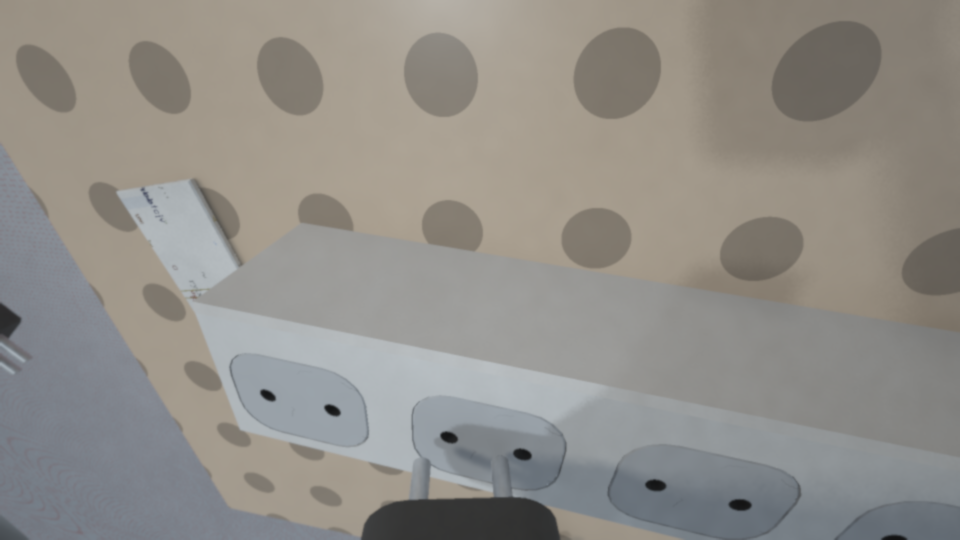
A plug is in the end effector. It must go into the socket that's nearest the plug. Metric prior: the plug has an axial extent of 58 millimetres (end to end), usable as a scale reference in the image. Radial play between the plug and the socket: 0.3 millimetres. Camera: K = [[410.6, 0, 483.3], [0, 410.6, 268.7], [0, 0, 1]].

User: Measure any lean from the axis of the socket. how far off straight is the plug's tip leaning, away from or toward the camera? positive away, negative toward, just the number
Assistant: +8°
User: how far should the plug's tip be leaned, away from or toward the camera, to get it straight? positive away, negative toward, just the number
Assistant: -8°
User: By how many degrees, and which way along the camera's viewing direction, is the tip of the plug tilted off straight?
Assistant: 8° away from the camera
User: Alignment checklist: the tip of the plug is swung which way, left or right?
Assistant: left
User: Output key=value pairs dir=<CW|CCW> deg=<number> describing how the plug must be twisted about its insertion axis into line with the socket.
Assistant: dir=CW deg=3
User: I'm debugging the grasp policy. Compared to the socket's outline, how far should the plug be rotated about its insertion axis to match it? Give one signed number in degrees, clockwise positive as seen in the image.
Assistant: 3°
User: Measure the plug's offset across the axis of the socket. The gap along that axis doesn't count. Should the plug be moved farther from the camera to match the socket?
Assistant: No
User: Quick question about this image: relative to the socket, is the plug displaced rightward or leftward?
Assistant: It's displaced leftward.
